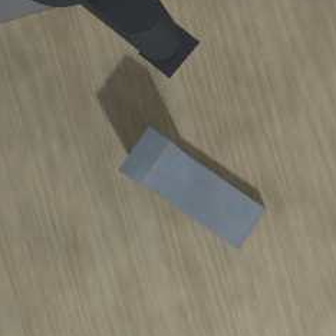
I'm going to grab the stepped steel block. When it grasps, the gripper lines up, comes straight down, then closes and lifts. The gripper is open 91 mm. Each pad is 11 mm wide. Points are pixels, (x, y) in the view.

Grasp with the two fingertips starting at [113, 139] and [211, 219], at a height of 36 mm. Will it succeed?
Yes
